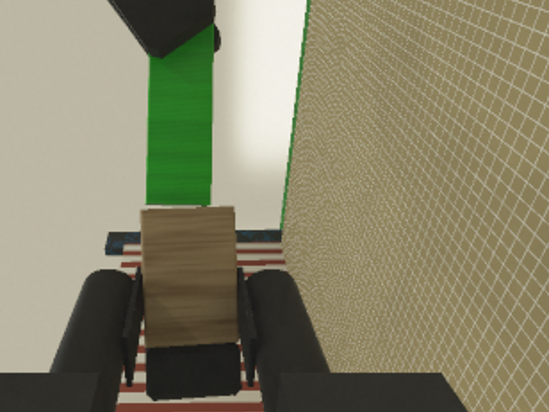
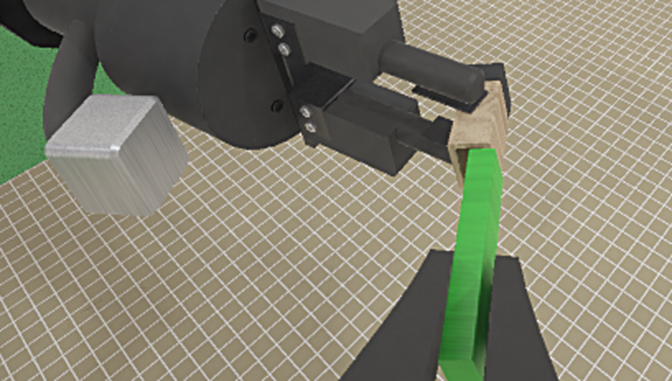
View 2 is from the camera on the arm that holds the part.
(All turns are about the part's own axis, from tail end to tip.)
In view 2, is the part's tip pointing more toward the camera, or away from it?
away
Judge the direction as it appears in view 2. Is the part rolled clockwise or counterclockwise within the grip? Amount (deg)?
counterclockwise, 14°
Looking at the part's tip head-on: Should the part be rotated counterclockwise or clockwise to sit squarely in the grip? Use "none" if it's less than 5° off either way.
counterclockwise
